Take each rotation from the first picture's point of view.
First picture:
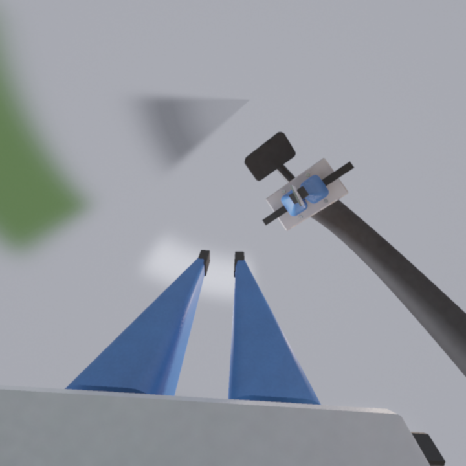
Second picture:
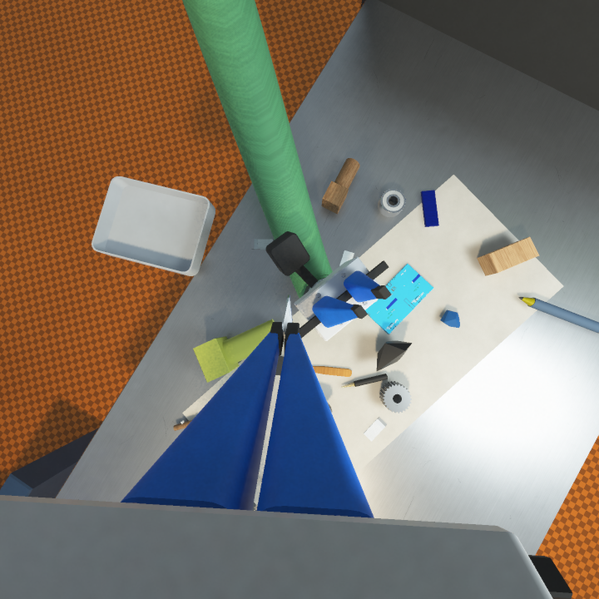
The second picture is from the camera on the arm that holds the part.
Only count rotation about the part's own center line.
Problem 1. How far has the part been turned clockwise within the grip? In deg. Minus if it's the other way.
7
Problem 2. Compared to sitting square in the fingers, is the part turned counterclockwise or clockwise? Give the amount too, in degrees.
Clockwise, 7°
